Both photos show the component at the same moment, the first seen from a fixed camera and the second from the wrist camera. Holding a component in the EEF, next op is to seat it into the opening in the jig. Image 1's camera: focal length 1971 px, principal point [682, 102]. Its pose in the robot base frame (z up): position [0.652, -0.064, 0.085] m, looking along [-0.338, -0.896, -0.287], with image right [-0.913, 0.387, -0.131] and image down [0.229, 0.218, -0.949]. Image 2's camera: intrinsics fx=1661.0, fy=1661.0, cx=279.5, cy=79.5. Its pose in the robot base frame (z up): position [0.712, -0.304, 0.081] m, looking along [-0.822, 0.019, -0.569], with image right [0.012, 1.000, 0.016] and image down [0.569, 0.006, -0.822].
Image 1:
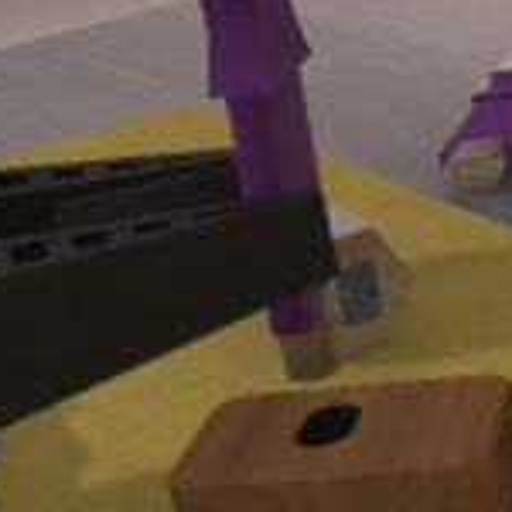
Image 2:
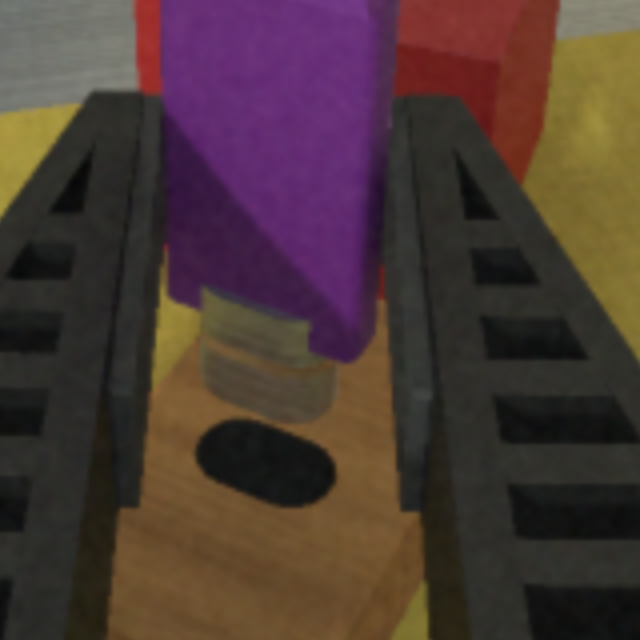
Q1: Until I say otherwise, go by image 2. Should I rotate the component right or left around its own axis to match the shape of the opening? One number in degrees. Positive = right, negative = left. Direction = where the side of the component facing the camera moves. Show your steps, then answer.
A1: Across its bottom, its midline runs from [209, 362] to [329, 407]
Matched to the opening, that would run from [209, 362] to [329, 407]
So it's rolled about 0°
=> 0
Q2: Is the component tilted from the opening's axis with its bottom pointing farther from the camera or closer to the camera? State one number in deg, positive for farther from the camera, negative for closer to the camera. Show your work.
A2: Bottom at [268, 384]
30 mm back along its center line: [275, 72]
If it were straight, that would be at [273, 74]
The difference has a component of 1.7 px farther from the camera
At about 8.16 px/mm, that's 1.7 / 8.16 = 0.2 mm
Its top leans asin(0.2 / 30) = 0° that way
=> 0
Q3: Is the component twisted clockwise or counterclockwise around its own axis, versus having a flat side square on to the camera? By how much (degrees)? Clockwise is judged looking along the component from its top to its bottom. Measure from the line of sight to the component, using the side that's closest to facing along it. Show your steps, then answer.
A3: Across its bottom, its midline runs from [209, 362] to [329, 407]
Square to the camera, that would run from [200, 383] to [335, 386]
So it's rolled about 26° clockwise
=> 26 deg clockwise
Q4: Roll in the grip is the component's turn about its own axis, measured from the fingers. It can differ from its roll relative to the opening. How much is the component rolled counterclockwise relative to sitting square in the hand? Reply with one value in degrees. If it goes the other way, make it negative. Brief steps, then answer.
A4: Across its bottom, its midline runs from [209, 362] to [329, 407]
Square in the fingers, that would run from [200, 383] to [335, 386]
So it's rolled about 27° clockwise
=> -27
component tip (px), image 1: [317, 364]
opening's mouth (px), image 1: [328, 425]
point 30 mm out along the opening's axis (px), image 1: [284, 210]
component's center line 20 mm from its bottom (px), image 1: [289, 220]
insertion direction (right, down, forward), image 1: [0.13, 0.95, 0.29]
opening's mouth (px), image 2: [265, 461]
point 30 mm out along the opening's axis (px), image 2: [269, 174]
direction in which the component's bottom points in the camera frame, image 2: [-0.02, 0.83, 0.56]
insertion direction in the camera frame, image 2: [-0.02, 0.82, 0.57]
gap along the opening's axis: 8.6 mm
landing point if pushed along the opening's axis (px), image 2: [267, 460]
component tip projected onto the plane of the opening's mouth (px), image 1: [329, 424]
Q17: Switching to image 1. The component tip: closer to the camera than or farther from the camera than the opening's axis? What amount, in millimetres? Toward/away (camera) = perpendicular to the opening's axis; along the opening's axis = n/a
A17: 0.1 mm closer
